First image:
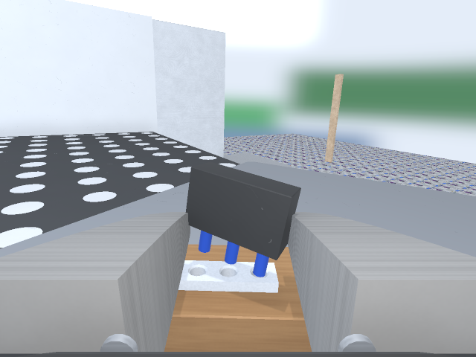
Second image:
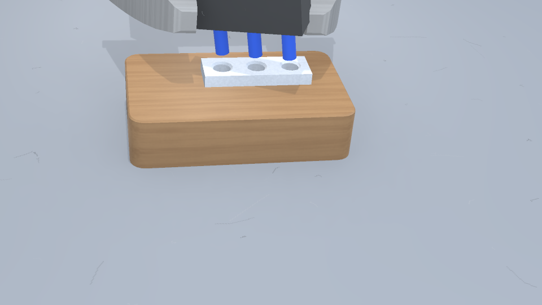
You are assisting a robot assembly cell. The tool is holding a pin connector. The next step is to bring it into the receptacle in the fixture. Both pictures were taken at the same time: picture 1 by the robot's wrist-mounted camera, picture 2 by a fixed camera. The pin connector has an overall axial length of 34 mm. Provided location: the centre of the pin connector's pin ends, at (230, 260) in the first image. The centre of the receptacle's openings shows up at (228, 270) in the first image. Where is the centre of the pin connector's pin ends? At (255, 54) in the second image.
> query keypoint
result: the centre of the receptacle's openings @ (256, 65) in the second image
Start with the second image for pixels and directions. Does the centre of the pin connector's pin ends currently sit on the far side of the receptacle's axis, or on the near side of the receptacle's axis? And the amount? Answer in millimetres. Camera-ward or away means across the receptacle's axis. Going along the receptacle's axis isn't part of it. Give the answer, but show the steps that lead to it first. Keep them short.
The second image: leading end at (255, 54), receptacle at (256, 65)
The first image: leading end at (230, 260), receptacle at (228, 270)
Let g be the gap along the axis, d the offset away from the second image's camera, and s the offset to the right in the second image
s ≈ -0.5 mm
In the second image it looks 3.7 mm out along the axis: 0.88 g + 0.47 d = 3.7
In the first image it looks 3.7 mm out along the axis: 0.82 g - 0.56 d + 0.12 s = 3.7
Solving: g = 4.4 mm, d = -0.3 mm
Answer: near side, 0.3 mm
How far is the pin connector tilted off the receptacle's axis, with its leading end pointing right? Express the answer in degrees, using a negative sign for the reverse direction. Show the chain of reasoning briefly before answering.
Leading end at (255, 54)
10 mm back along its center line: (253, 28)
If it were straight, that would be at (257, 28)
The difference has a component of 3.9 px left
At about 2.98 px/mm, that's 3.9 / 2.98 = 1.3 mm
Its back end leans asin(1.3 / 10) = 7° that way, so its leading end points right
Answer: 7
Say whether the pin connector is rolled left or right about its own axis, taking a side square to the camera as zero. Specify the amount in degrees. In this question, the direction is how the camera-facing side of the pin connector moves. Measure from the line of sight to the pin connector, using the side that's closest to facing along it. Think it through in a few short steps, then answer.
Across its leading end, its midline runs from (216, 52) to (295, 57)
Square to the camera, that would run from (214, 58) to (296, 51)
So it's rolled about 18° left
Answer: left, 18°
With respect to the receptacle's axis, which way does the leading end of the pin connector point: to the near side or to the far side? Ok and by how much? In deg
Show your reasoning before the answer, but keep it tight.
If it were straight, the pin connector would be seen about 63° from end-on
It's seen about 62° from end-on
Its back end leans 63 - 62 = 1° to the near side, so its leading end points to the far side
Answer: far side, 1°
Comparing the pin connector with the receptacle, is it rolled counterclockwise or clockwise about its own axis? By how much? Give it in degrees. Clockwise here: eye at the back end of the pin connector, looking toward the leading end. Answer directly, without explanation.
clockwise, 26°
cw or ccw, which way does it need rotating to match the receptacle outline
ccw
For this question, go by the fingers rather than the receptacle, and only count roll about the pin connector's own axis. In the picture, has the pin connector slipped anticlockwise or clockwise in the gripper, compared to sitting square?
clockwise
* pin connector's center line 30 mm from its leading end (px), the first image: (243, 188)
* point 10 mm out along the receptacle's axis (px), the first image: (229, 248)
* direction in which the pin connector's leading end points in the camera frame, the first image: [-0.16, 0.94, 0.29]
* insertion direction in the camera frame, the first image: [-0.03, 0.96, 0.28]
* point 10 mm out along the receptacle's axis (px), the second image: (258, 39)
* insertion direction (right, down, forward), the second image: [-0.07, 0.83, 0.56]
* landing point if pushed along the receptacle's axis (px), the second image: (254, 66)
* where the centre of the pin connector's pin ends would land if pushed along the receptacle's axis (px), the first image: (230, 270)
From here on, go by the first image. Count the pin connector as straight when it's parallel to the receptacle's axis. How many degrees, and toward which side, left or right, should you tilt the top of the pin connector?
8 degrees, left
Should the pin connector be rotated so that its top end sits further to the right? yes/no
no
